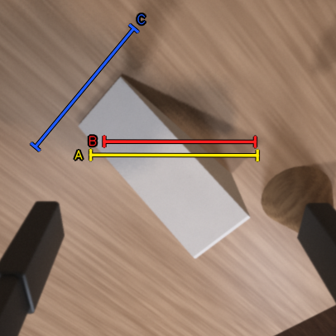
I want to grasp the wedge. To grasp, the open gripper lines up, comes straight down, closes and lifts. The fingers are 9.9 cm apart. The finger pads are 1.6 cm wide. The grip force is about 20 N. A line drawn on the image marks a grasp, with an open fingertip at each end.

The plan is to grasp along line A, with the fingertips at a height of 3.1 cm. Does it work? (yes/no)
no
